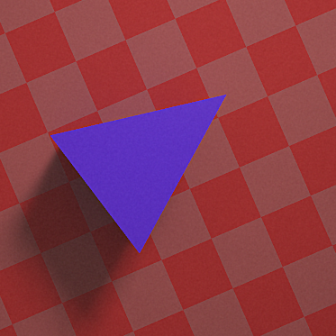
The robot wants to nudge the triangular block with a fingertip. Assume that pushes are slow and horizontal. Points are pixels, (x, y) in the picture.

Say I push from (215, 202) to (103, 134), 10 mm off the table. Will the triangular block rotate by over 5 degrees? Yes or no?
Yes
